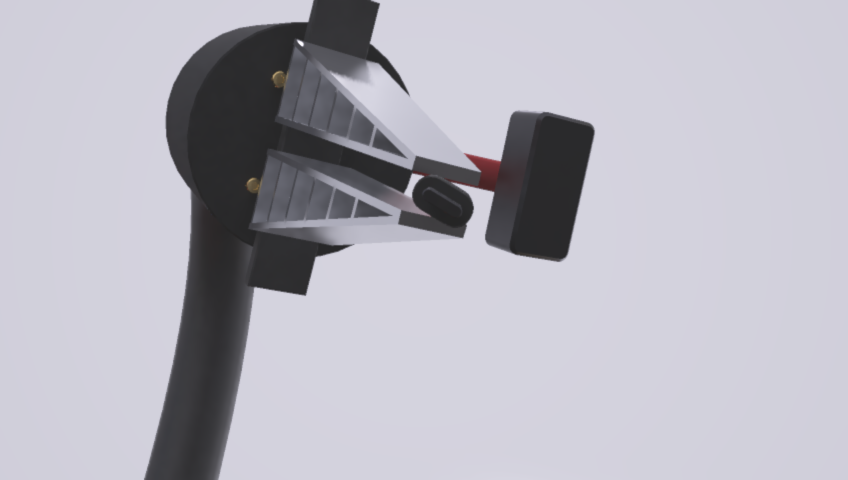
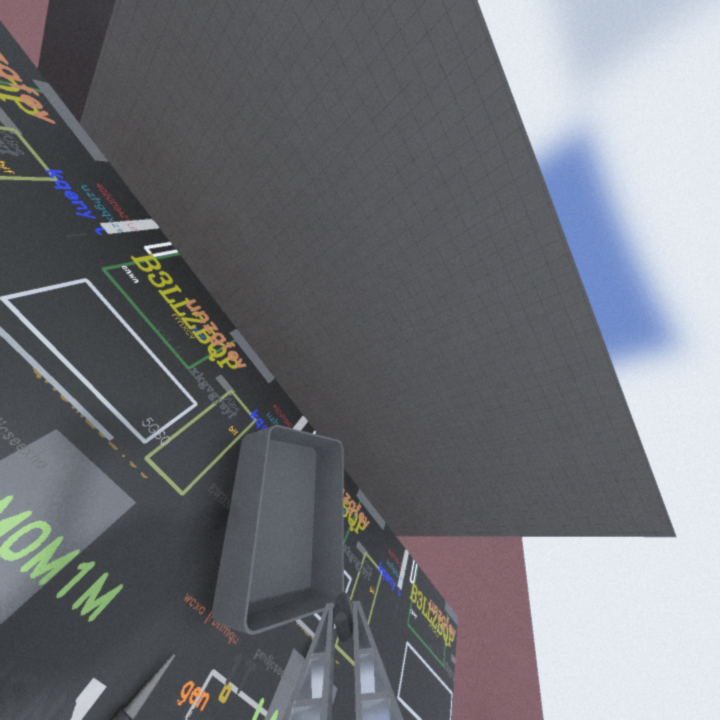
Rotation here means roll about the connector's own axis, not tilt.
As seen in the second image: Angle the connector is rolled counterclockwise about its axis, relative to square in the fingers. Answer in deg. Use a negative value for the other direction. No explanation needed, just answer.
16

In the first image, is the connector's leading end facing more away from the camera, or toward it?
toward

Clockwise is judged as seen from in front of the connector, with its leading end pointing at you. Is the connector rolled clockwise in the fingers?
yes
